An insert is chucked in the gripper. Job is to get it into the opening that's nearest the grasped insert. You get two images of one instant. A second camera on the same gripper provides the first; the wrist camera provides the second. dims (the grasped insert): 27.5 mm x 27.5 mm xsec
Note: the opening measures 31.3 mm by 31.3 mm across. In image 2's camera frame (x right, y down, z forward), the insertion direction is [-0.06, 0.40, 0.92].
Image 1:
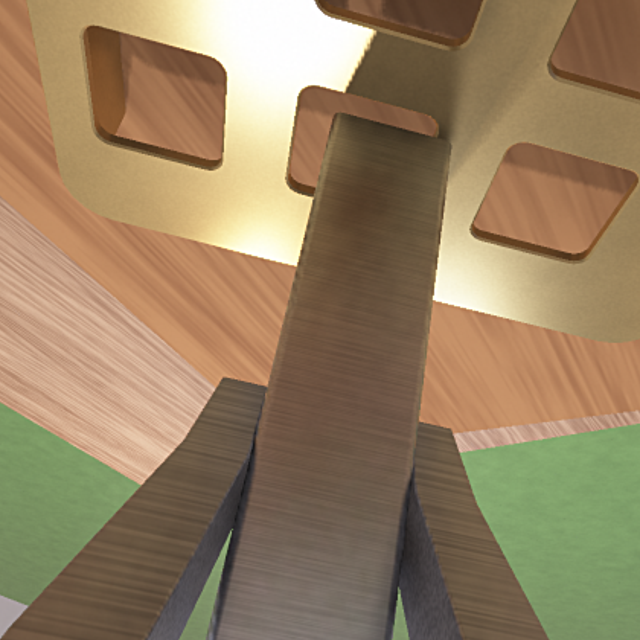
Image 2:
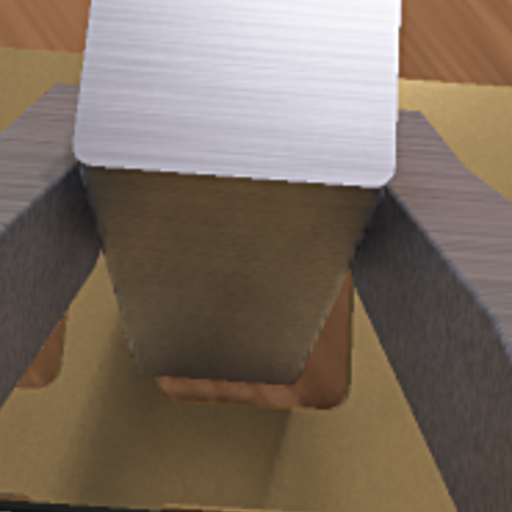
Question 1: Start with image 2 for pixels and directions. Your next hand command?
Shift the insert 6.0 mm right and 1.6 mm down in the image. Then push it straight in.
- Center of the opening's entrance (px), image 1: [357, 157]
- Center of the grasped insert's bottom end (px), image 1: [380, 172]
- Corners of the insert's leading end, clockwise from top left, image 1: [334, 110], [453, 142], [420, 226], [315, 199]
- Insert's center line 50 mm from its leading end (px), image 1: [349, 342]
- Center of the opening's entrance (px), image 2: [258, 308]
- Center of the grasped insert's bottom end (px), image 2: [223, 297]
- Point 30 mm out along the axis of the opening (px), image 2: [267, 271]
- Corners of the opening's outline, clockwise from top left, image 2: [174, 211], [353, 225], [346, 410], [157, 397]
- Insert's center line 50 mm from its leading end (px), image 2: [229, 223]
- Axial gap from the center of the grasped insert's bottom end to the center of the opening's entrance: 1.8 mm
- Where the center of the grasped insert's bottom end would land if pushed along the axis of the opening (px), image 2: [223, 299]
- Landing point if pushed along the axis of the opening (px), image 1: [381, 167]
